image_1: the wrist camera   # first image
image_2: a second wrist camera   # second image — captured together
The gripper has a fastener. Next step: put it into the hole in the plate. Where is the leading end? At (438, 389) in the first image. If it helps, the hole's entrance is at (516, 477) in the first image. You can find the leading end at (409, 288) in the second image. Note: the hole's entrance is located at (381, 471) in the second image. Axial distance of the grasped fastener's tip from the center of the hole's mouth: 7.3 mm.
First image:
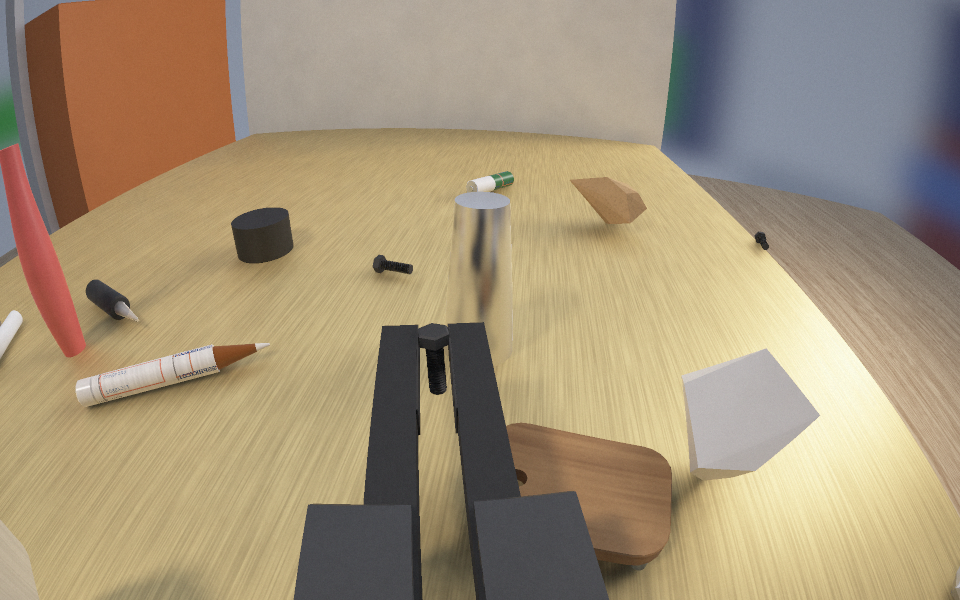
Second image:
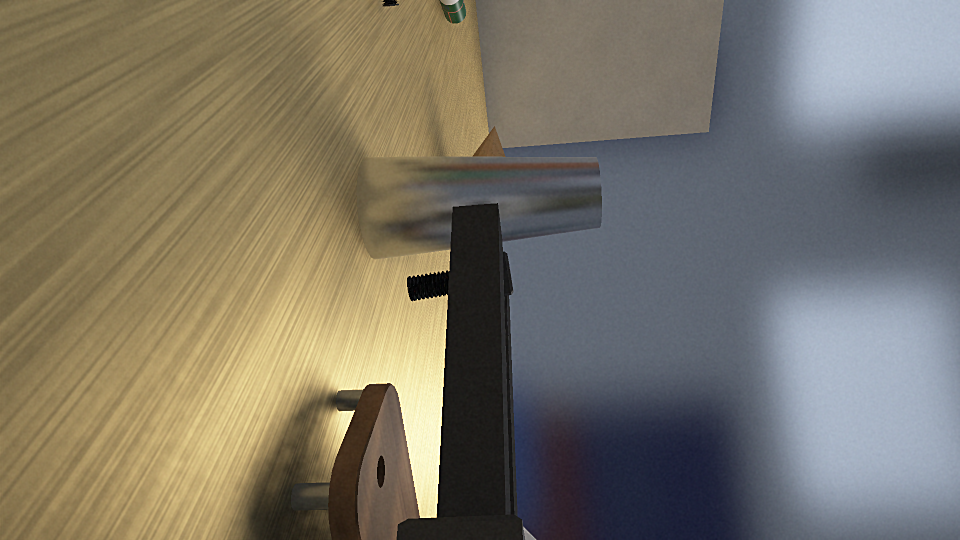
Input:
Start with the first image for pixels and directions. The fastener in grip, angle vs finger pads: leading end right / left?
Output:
Right
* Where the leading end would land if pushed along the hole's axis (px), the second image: (378, 290)
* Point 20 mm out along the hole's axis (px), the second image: (472, 468)

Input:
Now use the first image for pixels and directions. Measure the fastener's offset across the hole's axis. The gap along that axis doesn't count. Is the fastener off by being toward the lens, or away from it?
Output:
Away from the lens, 30.4 mm.

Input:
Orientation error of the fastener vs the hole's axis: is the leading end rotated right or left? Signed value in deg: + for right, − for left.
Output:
3

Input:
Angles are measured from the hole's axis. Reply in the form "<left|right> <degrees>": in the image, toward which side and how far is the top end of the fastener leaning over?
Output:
left 3
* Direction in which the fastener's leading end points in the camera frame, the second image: [-0.99, 0.16, 0.05]
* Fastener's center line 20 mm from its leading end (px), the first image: (433, 338)
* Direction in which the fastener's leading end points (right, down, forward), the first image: [0.02, 0.90, 0.43]
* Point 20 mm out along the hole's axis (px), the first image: (522, 433)
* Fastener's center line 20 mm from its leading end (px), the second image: (496, 275)
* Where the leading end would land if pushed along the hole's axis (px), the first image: (438, 405)

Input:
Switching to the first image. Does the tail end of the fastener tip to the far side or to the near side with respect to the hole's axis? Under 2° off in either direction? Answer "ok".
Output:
Far side
